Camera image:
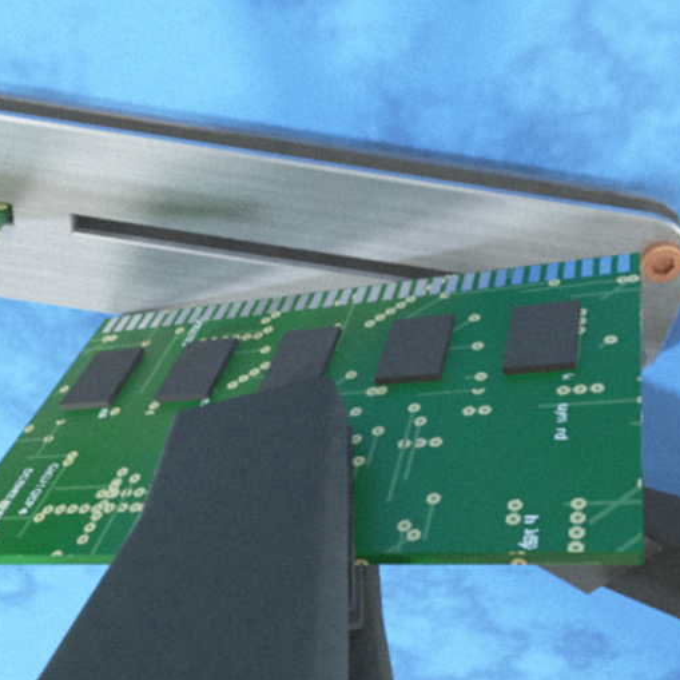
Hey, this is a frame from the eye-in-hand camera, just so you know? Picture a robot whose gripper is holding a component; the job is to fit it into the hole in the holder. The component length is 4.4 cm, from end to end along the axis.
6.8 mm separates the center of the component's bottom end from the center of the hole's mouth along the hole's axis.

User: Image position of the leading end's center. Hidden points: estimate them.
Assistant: (343, 293)
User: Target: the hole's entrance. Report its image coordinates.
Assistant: (347, 266)
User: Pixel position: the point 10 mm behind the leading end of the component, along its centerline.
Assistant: (323, 339)
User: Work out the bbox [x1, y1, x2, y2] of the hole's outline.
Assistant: [75, 215, 617, 315]
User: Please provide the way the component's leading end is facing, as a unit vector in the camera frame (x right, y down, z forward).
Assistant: [0.24, -0.65, 0.72]
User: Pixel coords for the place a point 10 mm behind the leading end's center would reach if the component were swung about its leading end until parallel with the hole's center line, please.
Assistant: (337, 337)
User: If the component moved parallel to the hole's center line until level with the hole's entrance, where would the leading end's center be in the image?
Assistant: (346, 266)
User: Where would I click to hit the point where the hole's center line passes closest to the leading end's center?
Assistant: (344, 293)
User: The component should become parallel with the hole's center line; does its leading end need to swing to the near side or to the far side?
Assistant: Far side
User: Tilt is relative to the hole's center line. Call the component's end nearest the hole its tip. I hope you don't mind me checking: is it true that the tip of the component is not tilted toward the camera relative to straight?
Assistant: No
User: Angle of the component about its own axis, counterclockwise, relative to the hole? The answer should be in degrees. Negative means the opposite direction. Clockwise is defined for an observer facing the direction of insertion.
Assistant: 25
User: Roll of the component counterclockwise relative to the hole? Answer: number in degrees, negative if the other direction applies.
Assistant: 25
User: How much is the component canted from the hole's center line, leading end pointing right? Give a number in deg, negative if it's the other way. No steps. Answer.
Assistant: 10
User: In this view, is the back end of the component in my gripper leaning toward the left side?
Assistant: Yes
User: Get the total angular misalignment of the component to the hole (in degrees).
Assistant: 10
